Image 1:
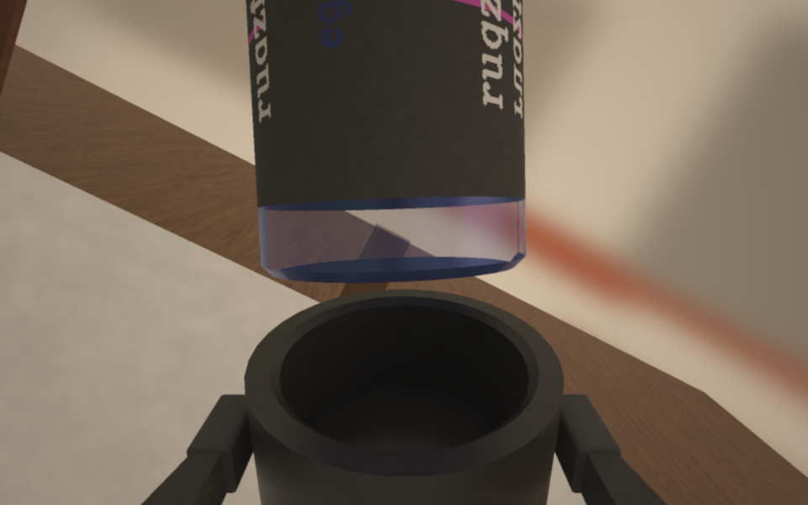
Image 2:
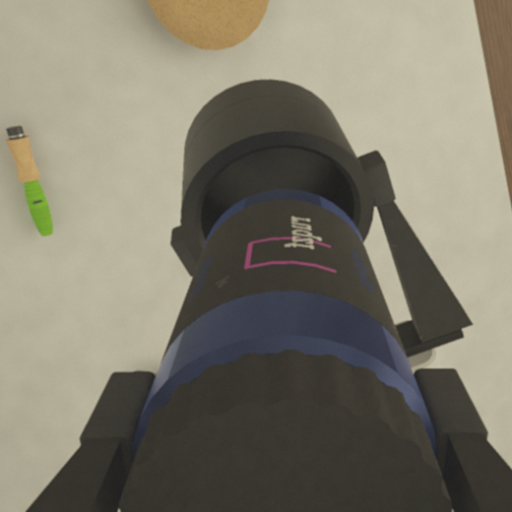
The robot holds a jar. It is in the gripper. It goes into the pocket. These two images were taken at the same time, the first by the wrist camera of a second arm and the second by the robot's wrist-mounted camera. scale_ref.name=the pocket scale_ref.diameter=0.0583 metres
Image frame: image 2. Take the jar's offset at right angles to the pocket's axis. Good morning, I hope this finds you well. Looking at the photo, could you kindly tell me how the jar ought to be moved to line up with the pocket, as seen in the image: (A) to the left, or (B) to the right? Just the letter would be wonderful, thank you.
B

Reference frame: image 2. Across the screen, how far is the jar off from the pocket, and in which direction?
1.7 mm to the left

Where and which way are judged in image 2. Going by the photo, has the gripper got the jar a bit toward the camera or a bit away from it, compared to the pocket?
A bit away from the camera, 2.3 mm.

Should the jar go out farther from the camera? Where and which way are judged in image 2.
No

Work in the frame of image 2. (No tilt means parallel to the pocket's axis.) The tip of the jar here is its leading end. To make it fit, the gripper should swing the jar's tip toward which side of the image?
Left

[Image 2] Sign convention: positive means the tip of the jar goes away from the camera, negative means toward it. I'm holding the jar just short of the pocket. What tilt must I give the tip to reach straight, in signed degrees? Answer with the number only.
-15.5

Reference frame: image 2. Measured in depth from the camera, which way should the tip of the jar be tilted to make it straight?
Toward the camera
